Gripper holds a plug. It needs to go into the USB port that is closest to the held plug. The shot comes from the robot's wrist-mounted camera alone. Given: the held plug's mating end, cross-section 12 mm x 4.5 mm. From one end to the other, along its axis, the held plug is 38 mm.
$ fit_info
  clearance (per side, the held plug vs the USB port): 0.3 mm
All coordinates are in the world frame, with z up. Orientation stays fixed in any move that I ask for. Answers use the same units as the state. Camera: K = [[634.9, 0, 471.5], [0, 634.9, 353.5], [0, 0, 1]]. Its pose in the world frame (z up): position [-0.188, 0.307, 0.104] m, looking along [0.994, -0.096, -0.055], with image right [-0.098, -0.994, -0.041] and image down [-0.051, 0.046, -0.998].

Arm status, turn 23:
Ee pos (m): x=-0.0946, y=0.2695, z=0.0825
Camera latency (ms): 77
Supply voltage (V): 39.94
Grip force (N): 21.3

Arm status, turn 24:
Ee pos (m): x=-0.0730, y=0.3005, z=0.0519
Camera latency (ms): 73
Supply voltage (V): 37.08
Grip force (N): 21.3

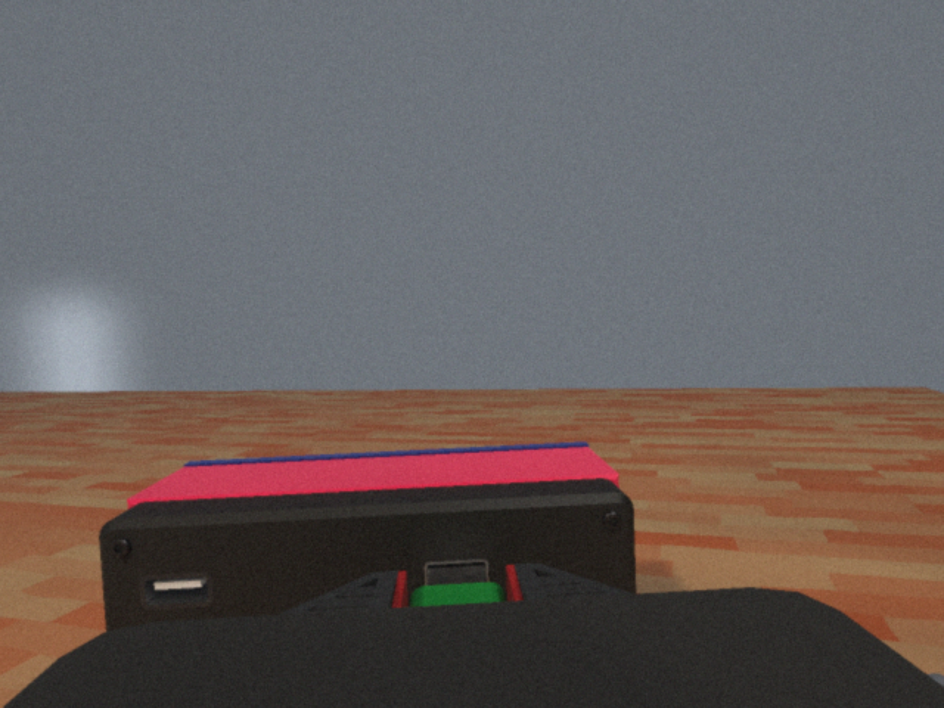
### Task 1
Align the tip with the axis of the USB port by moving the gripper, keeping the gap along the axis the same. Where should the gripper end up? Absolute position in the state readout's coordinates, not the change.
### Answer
x=-0.0730, y=0.3005, z=0.0516
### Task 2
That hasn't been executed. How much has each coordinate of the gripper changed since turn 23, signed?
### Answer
x=0.0216, y=0.0310, z=-0.0306
